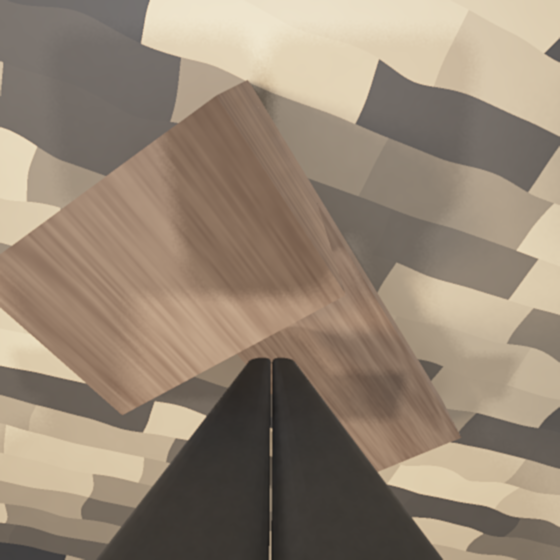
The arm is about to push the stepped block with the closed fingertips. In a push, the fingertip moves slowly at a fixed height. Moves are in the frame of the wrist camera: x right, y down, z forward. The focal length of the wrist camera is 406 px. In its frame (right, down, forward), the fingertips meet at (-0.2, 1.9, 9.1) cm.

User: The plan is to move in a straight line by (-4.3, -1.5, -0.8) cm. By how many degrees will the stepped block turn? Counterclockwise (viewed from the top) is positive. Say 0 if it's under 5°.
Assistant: -12

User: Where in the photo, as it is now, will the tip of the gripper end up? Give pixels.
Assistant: (59, 302)

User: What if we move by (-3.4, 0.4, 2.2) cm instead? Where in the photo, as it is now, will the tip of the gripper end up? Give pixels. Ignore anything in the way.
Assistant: (149, 365)

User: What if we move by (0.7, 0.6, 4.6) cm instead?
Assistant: (296, 354)

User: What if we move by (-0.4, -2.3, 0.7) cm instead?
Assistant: (255, 262)

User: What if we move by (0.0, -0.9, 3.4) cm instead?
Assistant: (273, 314)

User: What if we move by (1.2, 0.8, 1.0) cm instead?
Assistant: (319, 390)
